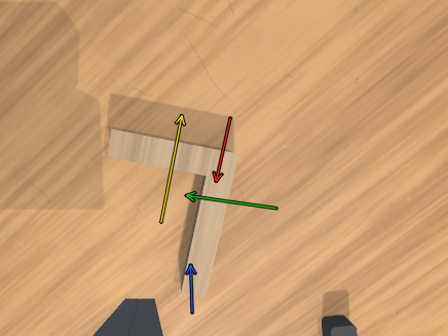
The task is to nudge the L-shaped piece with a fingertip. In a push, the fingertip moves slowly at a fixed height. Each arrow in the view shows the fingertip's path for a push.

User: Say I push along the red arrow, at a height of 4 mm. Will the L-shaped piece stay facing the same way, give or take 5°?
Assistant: No
